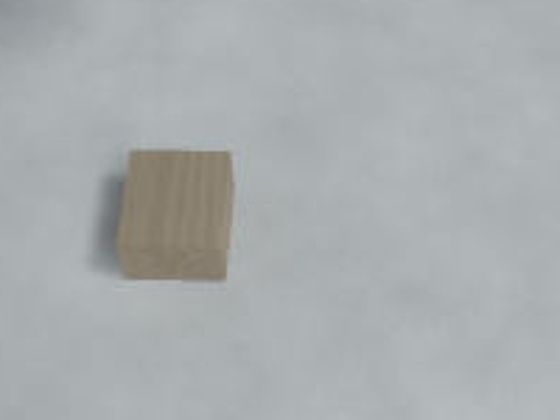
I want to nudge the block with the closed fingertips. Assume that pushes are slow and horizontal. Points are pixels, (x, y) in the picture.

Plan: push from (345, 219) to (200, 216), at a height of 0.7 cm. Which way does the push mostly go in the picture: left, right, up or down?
left

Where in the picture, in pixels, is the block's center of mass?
(177, 215)

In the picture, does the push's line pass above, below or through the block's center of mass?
Through it

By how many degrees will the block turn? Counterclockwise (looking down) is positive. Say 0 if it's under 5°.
0
